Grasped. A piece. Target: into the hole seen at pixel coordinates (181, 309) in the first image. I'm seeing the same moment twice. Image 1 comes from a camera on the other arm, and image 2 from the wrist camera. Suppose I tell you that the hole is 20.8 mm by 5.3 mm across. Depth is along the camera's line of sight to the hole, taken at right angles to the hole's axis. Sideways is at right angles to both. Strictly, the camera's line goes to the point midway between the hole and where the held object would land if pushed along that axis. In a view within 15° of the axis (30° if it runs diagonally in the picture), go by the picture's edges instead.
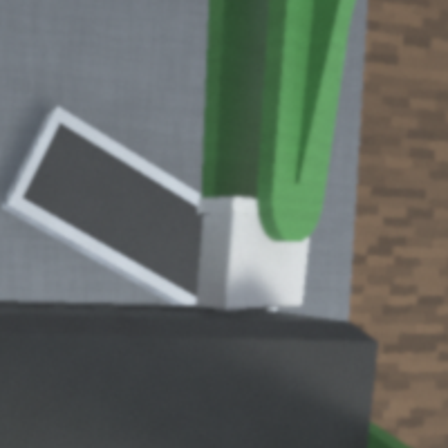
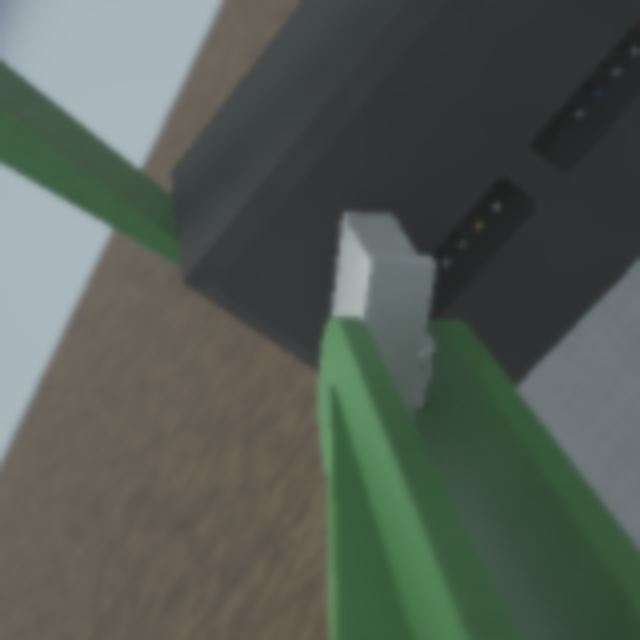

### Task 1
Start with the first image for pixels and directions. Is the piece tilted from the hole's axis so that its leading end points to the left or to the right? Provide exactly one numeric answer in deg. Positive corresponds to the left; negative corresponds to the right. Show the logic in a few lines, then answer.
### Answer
Leading end at (251, 306)
10 mm back along its center line: (257, 239)
If it were straight, that would be at (256, 239)
The difference has a component of 1.0 px to the right
At about 7.4 px/mm, that's 1.0 / 7.4 = 0.1 mm
Its tail end leans asin(0.1 / 10) = 1° that way, so its leading end points to the left
=> 1
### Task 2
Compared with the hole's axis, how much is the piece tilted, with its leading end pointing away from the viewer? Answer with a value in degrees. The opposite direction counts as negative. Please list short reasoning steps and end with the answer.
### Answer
If it were straight, the piece would be seen about 87° from end-on
It's seen about 85° from end-on
Its tail end leans 87 - 85 = 2° toward the viewer, so its leading end points away from the viewer
=> 2
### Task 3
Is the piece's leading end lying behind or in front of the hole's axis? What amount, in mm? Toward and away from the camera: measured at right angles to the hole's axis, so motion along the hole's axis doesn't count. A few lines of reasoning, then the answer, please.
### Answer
The first image: leading end at (251, 306), hole at (181, 309)
The second image: leading end at (357, 307), hole at (450, 268)
Let g be the gap along the axis, d the offset away from the first image's camera, and s the offset to the right in the first image
s ≈ 10.1 mm
In the first image it looks 0.9 mm out along the axis: 1.0 g + 0.06 d = 0.9
In the second image it looks -1.9 mm out along the axis: 0.48 g + 0.87 d - 0.09 s = -1.9
Solving: g = 1.0 mm, d = -1.7 mm
=> 1.7 mm in front
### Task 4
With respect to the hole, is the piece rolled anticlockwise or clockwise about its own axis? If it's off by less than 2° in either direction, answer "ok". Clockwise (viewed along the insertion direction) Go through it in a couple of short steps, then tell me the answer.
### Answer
Across its leading end, its midline runs from (235, 304) to (266, 308)
Matched to the hole, that would run from (243, 304) to (258, 308)
So it's rolled about 34° anticlockwise
=> Anticlockwise
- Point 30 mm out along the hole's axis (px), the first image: (193, 116)
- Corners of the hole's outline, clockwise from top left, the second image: (501, 174), (540, 204), (403, 356), (364, 329)
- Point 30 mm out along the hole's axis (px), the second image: (565, 427)
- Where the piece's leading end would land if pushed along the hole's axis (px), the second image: (355, 303)
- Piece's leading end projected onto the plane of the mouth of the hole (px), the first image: (250, 312)
